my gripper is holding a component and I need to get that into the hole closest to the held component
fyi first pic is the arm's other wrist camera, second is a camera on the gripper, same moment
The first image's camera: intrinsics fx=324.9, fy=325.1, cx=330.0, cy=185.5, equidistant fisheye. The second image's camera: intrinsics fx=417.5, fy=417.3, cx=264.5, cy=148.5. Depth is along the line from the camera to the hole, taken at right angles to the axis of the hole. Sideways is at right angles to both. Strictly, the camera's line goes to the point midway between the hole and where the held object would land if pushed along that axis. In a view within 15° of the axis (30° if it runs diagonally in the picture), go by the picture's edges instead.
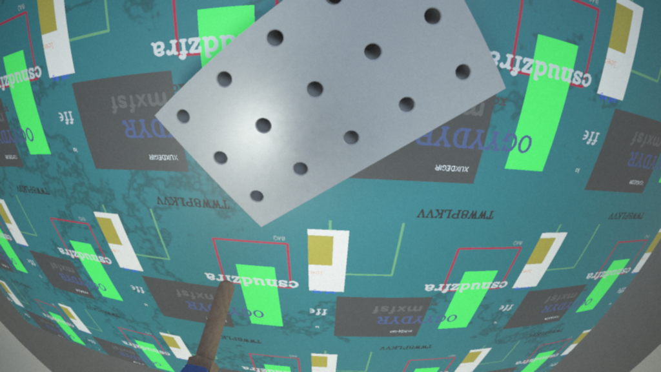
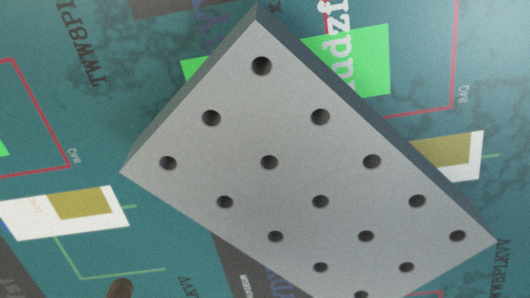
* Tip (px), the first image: [228, 282]
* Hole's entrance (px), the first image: [256, 196]
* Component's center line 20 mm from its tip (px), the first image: [214, 326]
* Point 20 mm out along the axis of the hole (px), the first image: [247, 222]
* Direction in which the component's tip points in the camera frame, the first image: [0.03, -0.55, 0.83]
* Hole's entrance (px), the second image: [168, 163]
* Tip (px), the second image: [124, 280]
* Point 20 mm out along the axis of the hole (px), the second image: [155, 197]
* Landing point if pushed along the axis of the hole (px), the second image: [167, 165]
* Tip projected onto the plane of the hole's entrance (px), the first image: [257, 196]
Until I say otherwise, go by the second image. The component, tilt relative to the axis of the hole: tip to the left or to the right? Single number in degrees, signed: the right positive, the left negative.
0
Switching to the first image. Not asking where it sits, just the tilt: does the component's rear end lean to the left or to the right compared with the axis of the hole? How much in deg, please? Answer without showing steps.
0 deg
